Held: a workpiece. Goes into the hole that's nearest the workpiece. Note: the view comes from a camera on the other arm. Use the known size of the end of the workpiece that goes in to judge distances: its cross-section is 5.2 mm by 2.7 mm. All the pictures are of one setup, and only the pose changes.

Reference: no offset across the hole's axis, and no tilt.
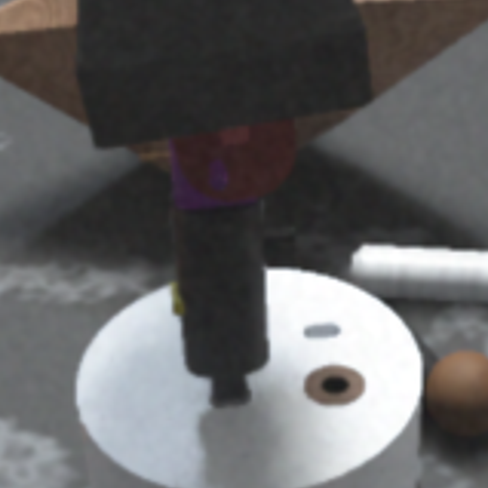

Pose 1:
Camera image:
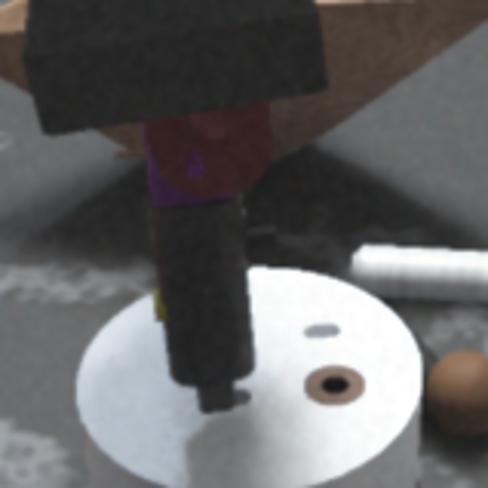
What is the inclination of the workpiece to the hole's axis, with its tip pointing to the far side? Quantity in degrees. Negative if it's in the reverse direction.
-5
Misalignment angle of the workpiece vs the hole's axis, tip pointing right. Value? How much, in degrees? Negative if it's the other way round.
2
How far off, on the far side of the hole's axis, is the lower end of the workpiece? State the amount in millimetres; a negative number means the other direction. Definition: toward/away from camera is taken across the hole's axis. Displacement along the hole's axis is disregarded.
-3.9
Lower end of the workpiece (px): [217, 406]
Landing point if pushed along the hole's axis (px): [218, 417]

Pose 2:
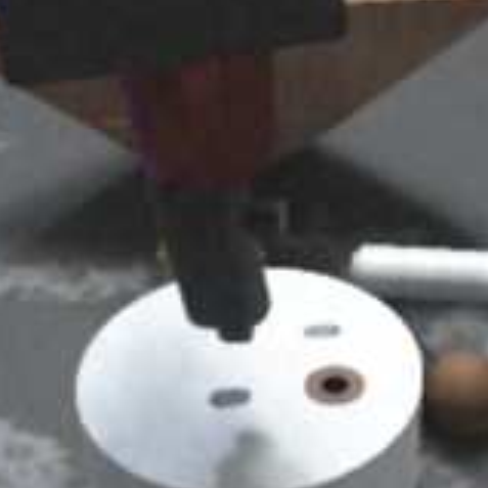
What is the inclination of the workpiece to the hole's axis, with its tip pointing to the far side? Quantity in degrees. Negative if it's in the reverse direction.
13
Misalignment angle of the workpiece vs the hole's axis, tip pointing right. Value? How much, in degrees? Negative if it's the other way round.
7
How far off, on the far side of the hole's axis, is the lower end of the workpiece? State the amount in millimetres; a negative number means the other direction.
0.1
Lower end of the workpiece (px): [236, 336]
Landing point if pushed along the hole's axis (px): [240, 395]

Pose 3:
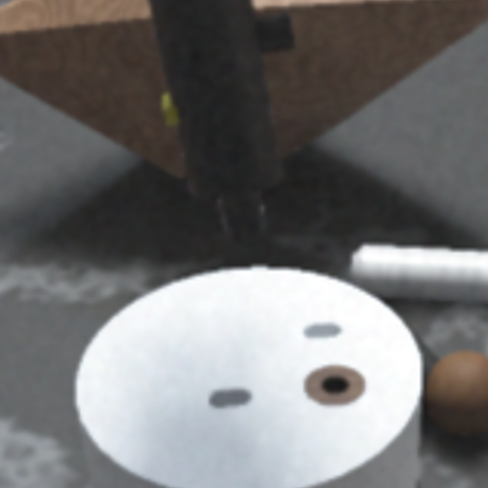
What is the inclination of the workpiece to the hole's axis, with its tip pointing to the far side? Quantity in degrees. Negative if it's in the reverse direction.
-6
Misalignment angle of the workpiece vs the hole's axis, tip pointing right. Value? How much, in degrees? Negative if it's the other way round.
7
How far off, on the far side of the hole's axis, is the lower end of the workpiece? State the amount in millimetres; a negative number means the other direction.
-1.9
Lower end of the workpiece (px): [245, 228]
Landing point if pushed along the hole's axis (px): [255, 404]

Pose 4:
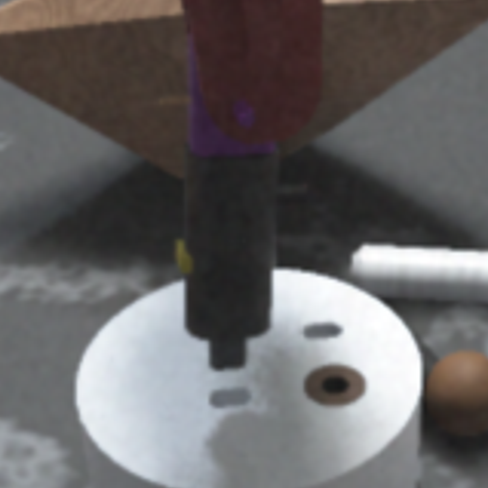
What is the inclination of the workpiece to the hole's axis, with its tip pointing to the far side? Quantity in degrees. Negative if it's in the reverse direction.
-5
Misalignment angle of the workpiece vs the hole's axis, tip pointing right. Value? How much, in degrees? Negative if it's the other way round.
-4
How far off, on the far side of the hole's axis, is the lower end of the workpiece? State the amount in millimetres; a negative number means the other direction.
0.0
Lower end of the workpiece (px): [227, 364]
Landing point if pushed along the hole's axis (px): [229, 397]

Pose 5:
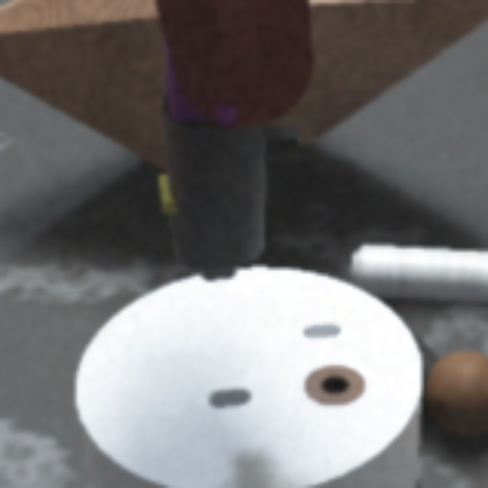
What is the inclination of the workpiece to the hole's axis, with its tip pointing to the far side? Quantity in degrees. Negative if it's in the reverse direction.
18
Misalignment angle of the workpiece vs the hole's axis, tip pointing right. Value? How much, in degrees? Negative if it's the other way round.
-2
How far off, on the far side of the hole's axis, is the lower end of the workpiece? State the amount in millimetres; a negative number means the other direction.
2.7
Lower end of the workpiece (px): [218, 273]
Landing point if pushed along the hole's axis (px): [226, 384]

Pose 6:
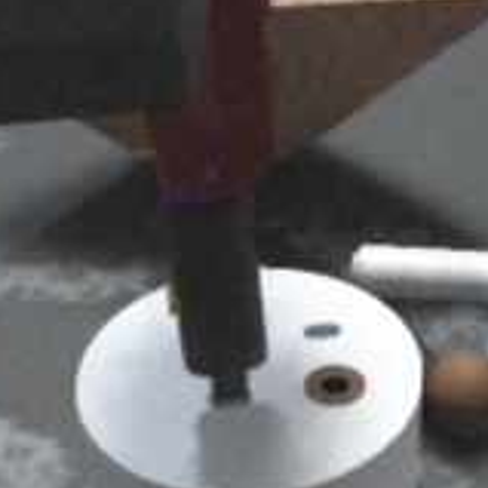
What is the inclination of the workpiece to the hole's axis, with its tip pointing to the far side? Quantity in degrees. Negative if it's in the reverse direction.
-2
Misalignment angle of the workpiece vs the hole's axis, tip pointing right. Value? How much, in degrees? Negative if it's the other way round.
3
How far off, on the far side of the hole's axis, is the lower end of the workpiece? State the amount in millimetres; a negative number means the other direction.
-0.1
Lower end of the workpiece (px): [231, 393]
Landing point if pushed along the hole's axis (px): [231, 397]
